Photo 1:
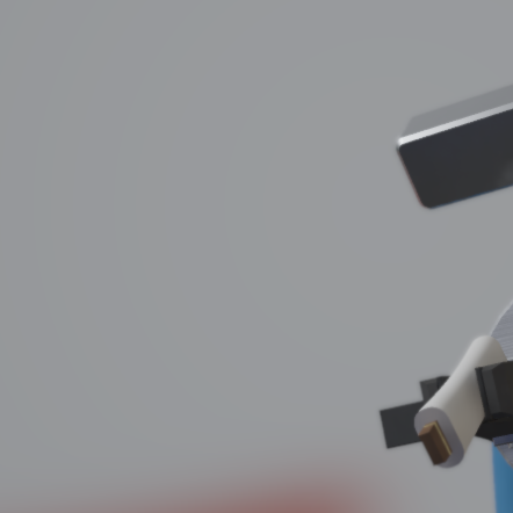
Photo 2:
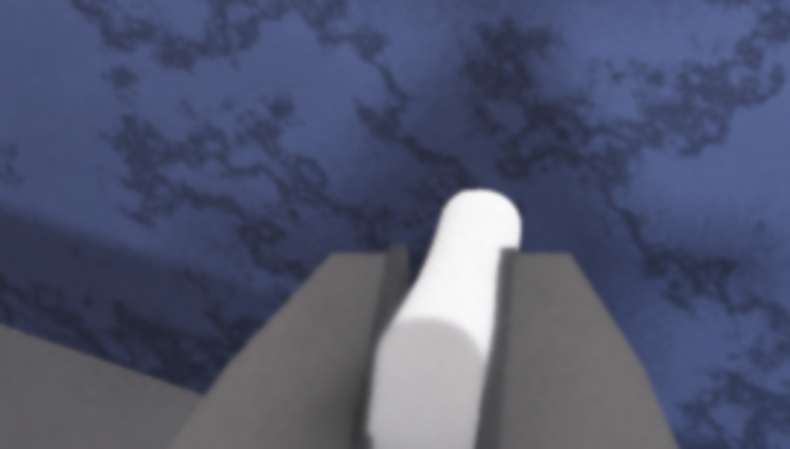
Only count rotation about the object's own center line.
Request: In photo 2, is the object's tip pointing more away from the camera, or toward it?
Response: Away
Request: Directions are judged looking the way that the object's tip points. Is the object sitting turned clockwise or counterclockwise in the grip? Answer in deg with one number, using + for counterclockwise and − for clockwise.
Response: -8.3
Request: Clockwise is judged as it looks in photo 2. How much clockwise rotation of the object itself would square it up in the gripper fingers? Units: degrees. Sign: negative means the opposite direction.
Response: -8.3
